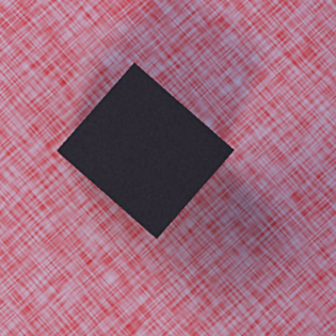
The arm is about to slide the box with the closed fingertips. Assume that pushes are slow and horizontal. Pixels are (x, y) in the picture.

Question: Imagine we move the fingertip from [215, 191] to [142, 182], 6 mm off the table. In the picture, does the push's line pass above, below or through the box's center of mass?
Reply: Below it

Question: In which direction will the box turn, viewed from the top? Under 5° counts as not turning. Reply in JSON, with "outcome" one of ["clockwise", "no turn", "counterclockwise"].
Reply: {"outcome": "clockwise"}
